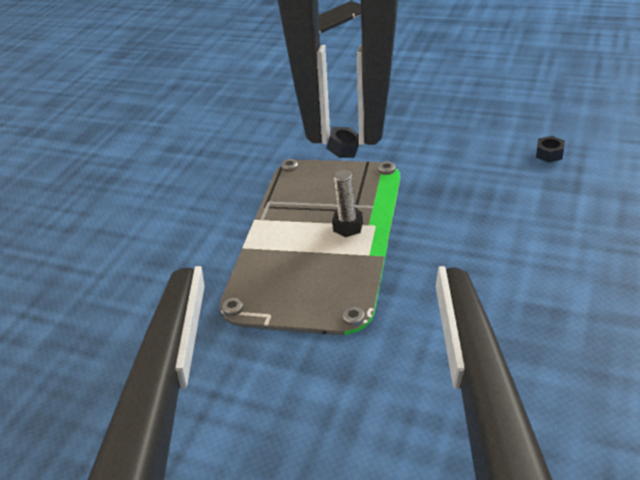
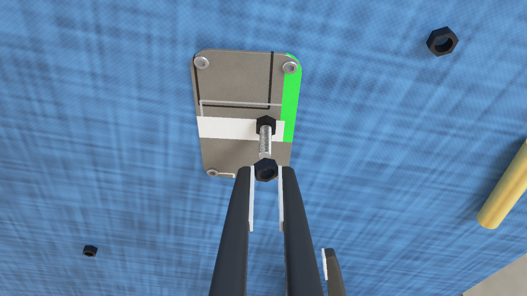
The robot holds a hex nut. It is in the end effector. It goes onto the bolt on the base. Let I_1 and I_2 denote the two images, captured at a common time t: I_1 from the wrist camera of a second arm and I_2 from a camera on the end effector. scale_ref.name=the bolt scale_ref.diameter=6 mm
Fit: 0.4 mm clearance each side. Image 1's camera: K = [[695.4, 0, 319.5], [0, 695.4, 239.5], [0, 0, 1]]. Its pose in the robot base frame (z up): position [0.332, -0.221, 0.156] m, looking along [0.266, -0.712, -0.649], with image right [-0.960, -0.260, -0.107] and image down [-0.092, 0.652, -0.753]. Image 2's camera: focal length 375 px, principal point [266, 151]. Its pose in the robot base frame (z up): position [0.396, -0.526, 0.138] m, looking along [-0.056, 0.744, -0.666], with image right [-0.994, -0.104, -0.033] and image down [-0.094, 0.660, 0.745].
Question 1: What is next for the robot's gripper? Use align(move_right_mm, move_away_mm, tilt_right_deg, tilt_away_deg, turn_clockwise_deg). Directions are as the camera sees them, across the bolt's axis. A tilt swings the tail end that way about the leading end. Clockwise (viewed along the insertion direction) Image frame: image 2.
align(0.1, 3.0, -20, 2, 0)
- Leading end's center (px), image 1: [341, 149]
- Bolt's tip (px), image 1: [342, 175]
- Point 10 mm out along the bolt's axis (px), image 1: [339, 149]
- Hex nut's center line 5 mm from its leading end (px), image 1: [345, 136]
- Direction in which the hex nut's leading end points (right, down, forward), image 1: [-0.23, 0.71, 0.66]
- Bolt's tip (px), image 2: [264, 156]
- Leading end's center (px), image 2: [263, 165]
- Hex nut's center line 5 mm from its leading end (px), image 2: [267, 174]
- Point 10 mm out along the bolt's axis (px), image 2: [263, 173]
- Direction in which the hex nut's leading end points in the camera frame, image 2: [-0.31, -0.70, 0.65]
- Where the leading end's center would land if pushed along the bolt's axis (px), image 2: [264, 152]
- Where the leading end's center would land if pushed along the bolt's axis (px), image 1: [343, 169]
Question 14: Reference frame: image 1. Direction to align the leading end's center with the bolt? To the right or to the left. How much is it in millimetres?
0.6 mm left
